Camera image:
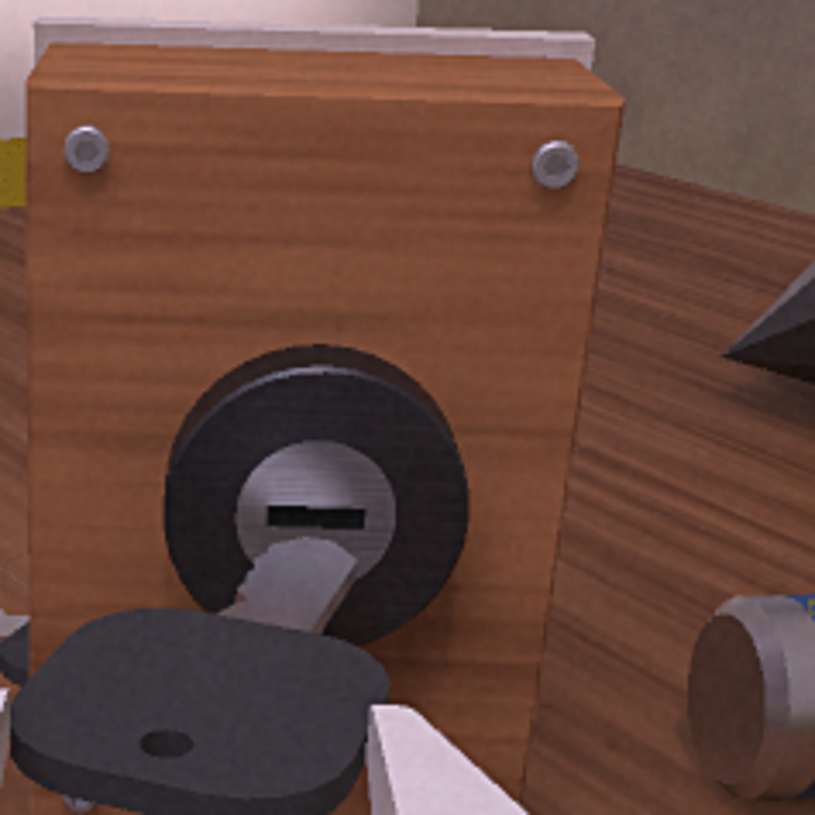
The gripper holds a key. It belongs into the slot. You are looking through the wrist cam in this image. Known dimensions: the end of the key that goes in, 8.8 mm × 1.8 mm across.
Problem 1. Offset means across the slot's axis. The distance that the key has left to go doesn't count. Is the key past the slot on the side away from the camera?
Yes

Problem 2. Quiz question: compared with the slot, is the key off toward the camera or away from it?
Away from it

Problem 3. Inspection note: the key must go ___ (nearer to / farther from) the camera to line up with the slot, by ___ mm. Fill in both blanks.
Nearer to, 2 mm

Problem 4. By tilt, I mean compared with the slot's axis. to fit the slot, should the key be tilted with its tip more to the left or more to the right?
left

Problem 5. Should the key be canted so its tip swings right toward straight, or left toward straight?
Left
